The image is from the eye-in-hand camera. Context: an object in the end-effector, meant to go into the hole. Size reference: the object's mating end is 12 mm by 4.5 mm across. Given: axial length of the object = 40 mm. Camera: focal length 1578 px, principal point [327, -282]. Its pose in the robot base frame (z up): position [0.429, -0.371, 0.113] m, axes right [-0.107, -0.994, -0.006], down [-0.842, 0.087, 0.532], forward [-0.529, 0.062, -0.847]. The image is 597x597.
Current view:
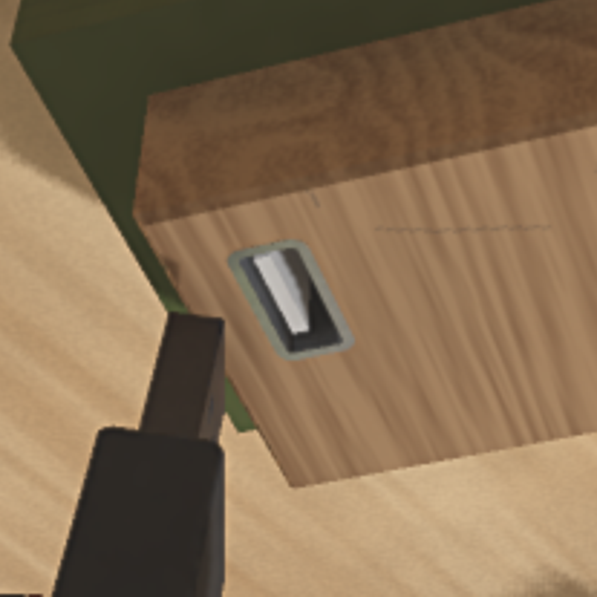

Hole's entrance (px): [292, 301]
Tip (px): [197, 361]
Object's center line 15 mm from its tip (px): [155, 541]
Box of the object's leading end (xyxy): [168, 308, 225, 411]
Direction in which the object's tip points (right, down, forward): [0.13, -0.52, 0.85]
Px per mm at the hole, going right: 12.5
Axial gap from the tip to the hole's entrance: 2.4 mm
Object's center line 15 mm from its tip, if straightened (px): [181, 544]
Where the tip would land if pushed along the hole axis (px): [199, 335]

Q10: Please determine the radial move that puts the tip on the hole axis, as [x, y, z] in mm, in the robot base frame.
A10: [3.5, -8.0, 0.0]

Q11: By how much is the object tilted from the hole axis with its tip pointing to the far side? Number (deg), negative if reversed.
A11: 0

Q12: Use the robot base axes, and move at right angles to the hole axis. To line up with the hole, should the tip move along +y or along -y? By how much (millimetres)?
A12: -y, 8.0 mm

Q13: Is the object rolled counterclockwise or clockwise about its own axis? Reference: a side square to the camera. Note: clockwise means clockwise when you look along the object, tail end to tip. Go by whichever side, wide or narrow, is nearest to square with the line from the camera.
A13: Counterclockwise

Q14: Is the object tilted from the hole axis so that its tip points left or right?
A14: Right

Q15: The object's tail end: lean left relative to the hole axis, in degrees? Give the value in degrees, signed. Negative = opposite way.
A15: 7

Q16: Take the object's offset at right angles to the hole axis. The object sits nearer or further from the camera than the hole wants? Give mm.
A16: Further, 4.8 mm.

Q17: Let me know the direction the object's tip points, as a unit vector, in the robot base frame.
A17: [-0.02, -0.12, -0.99]

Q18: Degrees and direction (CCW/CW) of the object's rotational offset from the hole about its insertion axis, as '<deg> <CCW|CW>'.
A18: 20 CW

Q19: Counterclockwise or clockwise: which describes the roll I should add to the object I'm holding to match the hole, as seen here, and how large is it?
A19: Counterclockwise, 20°.
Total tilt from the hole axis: 7°
